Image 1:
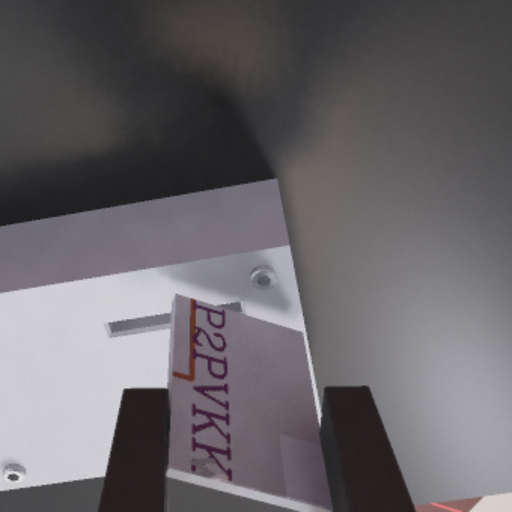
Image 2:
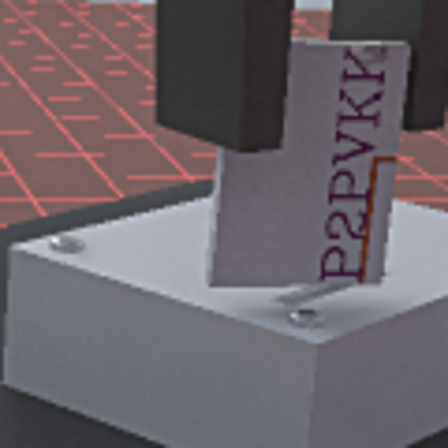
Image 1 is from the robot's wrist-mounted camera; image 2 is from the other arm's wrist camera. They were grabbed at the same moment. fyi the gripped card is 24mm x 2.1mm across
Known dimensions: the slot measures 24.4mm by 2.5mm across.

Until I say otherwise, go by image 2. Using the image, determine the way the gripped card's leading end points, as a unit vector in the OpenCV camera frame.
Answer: [-0.09, 0.96, 0.25]
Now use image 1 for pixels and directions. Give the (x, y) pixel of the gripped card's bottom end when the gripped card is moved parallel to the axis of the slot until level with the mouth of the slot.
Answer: [237, 306]
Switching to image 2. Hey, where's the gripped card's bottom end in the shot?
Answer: [294, 284]
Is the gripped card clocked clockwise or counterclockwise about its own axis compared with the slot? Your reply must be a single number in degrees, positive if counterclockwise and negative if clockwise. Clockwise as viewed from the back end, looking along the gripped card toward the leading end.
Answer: -33
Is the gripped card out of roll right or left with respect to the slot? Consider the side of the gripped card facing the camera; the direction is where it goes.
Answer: left
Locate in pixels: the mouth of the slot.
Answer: [337, 284]
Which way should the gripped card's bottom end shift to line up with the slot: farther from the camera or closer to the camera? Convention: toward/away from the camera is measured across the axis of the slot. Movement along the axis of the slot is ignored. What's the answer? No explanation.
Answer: farther
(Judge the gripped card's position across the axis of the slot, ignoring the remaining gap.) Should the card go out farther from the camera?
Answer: Yes
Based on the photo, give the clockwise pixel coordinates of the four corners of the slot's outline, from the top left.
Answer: [276, 299], [378, 265], [393, 269], [292, 304]
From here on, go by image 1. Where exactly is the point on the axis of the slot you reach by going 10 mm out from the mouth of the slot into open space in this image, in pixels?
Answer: [173, 364]
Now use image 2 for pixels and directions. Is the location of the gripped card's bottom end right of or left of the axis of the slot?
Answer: left
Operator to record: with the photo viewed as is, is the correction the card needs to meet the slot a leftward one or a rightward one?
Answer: Rightward
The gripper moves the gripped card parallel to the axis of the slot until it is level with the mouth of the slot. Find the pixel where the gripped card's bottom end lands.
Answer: [293, 302]
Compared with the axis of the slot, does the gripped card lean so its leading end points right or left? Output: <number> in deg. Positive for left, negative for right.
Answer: +1
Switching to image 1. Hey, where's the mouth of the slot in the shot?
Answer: [174, 319]
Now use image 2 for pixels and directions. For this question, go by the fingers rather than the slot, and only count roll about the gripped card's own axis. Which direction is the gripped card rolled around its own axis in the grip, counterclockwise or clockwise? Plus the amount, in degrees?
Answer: 22 degrees clockwise
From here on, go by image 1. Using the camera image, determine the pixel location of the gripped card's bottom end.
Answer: [238, 316]
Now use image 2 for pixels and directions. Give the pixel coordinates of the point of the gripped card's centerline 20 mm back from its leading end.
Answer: [310, 134]
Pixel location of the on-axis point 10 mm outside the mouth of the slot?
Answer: [344, 213]
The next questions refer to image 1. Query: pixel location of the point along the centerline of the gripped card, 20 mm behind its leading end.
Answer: [244, 415]
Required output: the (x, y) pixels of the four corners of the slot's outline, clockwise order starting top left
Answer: [107, 325], [240, 304], [242, 314], [110, 335]
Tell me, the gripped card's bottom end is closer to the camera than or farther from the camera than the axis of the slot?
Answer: closer
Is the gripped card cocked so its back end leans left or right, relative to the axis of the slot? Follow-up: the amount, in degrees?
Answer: 0 degrees
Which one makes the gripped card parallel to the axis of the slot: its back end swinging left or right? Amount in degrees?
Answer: 0 degrees
